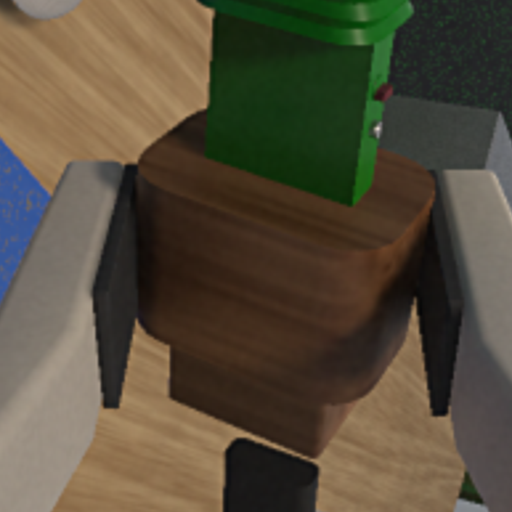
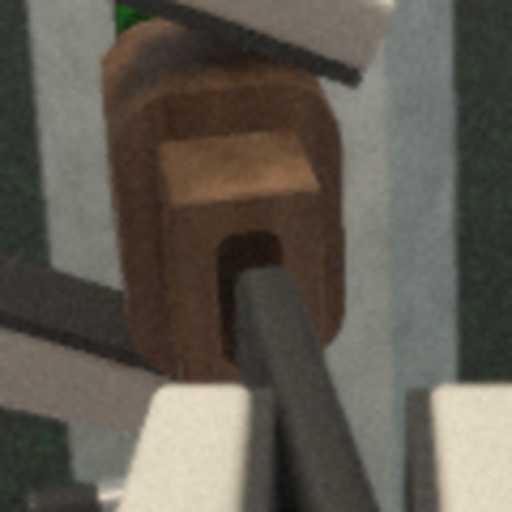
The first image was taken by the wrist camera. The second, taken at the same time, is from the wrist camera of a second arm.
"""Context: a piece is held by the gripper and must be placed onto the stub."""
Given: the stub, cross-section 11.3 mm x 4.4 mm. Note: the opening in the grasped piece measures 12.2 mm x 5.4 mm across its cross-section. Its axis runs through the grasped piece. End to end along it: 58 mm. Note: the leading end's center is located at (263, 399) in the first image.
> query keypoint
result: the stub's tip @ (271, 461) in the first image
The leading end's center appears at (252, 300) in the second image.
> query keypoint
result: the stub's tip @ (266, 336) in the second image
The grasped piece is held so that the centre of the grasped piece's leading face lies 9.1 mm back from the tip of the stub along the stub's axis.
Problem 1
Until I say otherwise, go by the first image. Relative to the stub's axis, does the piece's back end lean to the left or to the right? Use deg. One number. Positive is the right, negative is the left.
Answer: 2
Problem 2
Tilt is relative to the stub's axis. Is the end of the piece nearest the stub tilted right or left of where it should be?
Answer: left
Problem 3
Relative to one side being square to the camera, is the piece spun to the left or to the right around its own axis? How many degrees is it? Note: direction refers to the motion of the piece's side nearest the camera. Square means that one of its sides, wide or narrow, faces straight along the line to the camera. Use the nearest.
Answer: Left, 24°
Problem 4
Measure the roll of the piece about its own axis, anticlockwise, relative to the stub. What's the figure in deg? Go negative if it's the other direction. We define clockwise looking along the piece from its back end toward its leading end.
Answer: -2
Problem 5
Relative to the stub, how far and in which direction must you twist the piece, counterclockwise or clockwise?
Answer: Twist it 2° counterclockwise.
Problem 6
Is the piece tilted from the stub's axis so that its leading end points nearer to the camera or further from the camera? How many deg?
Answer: Further, 1°
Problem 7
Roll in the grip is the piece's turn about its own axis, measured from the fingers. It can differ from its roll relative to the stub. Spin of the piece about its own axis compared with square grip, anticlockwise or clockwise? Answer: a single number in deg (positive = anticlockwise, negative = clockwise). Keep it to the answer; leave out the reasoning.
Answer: -26
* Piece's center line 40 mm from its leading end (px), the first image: (297, 77)
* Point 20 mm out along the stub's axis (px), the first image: (279, 328)
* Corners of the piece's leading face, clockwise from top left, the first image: (217, 342), (360, 399), (315, 463), (165, 399)
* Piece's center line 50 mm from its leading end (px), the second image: (186, 73)
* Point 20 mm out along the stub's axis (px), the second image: (232, 228)
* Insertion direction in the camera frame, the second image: [0.18, 0.54, -0.82]
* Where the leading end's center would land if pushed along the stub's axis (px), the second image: (268, 353)
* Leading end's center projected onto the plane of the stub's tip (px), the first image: (260, 456)
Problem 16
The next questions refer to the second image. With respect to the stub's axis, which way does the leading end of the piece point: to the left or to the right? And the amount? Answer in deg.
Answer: Left, 1°
